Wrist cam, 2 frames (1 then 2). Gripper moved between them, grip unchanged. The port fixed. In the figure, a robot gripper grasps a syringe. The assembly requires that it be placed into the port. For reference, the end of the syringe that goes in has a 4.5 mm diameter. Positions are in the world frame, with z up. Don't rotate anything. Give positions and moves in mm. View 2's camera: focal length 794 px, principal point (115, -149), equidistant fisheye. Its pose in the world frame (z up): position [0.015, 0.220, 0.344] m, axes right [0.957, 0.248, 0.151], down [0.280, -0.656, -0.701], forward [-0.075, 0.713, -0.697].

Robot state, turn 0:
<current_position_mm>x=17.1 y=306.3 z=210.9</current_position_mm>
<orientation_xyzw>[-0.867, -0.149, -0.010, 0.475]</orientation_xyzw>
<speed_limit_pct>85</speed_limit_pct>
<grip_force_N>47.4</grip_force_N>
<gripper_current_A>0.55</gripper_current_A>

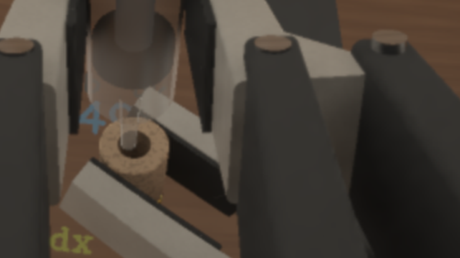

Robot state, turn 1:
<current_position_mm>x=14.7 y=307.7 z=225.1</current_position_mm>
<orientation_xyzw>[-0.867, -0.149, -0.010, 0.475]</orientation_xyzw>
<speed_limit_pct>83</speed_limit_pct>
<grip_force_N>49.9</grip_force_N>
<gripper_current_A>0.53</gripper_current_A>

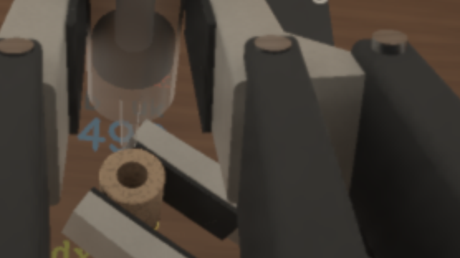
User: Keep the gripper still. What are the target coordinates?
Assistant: x=14.7 y=307.7 z=225.1

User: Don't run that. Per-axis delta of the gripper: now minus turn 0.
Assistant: x=-2.4 y=1.4 z=14.2
